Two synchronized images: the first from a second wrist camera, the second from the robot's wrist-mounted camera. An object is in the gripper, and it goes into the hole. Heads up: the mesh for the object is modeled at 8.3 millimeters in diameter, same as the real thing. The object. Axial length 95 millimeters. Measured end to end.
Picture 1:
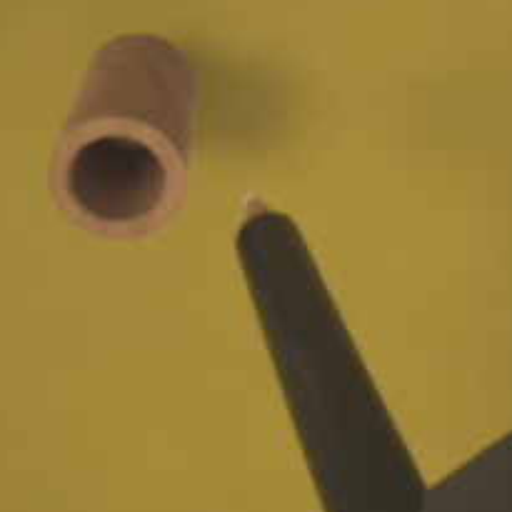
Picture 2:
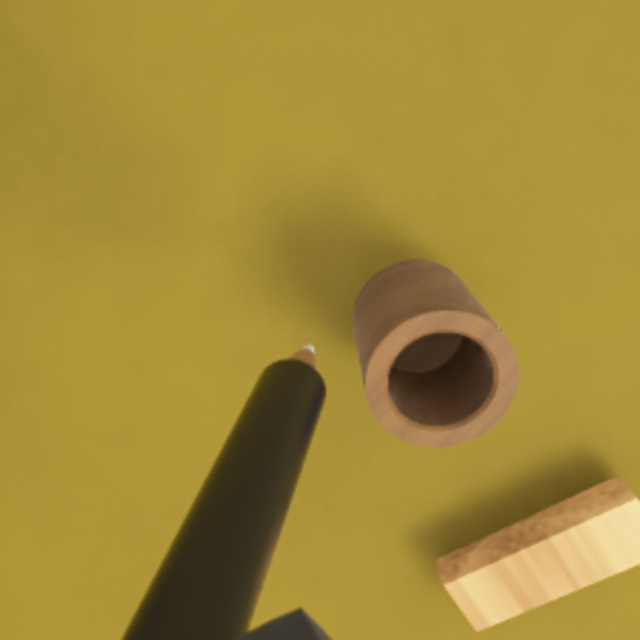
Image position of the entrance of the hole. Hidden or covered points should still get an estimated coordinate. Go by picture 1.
(116, 181)

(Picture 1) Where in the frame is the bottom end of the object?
(250, 195)

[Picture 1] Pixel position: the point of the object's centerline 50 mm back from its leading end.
(349, 439)

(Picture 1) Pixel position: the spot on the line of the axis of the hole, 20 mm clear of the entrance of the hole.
(98, 266)

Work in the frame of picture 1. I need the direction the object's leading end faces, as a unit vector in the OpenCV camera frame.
[-0.33, -0.50, 0.80]

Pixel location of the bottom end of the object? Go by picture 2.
(309, 347)

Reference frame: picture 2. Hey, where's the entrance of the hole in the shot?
(440, 381)

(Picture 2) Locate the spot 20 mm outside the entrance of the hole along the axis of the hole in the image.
(468, 441)

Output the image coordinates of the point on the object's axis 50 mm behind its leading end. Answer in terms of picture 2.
(211, 577)

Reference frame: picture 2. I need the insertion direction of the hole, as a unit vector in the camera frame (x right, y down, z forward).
[0.17, -0.41, 0.89]

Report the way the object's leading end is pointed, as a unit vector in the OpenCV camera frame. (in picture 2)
[0.32, -0.47, 0.82]

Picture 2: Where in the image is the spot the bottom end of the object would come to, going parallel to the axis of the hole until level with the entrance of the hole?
(309, 338)

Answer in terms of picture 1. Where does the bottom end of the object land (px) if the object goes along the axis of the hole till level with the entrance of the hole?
(249, 180)

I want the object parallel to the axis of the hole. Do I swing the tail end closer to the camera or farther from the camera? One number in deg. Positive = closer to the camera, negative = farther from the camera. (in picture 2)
2

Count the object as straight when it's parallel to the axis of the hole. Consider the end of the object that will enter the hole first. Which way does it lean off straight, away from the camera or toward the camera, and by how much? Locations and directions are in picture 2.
Toward the camera, 2°

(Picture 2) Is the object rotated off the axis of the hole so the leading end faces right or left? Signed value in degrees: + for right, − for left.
10

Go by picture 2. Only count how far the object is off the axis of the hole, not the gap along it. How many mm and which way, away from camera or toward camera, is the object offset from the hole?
11 mm toward the camera.

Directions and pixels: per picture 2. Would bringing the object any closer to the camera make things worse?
Yes

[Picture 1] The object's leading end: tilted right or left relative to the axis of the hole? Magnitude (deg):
left, 7 degrees

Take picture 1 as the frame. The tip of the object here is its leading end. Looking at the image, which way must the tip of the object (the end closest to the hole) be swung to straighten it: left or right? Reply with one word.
right
